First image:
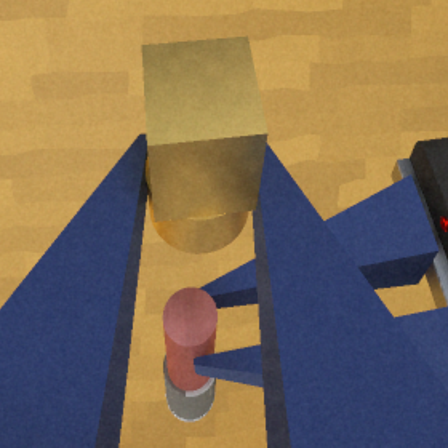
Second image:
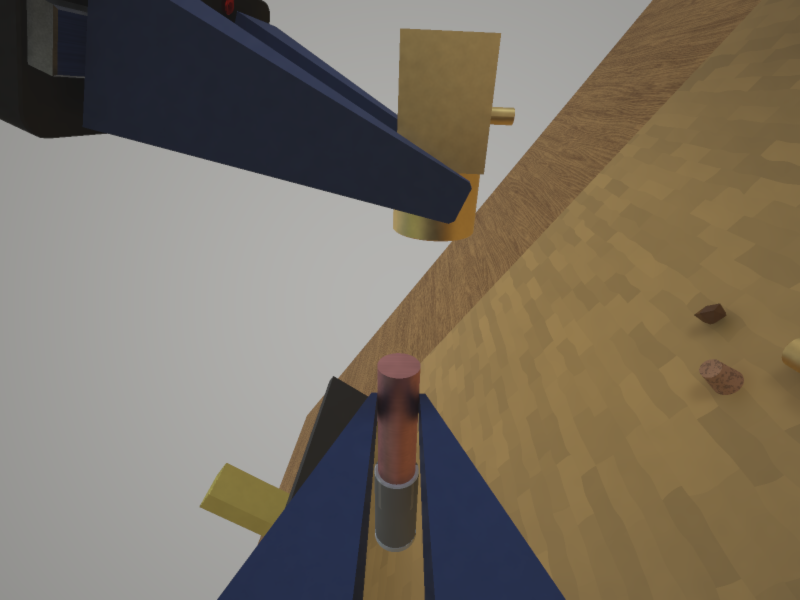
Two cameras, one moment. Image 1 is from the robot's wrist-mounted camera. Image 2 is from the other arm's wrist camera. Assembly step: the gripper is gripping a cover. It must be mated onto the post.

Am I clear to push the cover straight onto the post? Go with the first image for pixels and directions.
Not yet. Move the cover 2 mm left and 10 mm closer to the camera. Then push it straight on.
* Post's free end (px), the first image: [190, 316]
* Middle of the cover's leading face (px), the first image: [199, 204]
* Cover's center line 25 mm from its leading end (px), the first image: [200, 155]
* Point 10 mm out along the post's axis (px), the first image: [190, 305]
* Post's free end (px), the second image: [398, 365]
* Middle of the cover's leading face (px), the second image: [432, 229]
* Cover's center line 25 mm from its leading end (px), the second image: [438, 147]
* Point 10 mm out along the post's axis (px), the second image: [399, 343]
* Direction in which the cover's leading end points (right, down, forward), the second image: [-0.04, 0.89, 0.45]
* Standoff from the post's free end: 56 mm
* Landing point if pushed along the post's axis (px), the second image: [424, 371]
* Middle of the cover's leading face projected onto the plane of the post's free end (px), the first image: [197, 280]
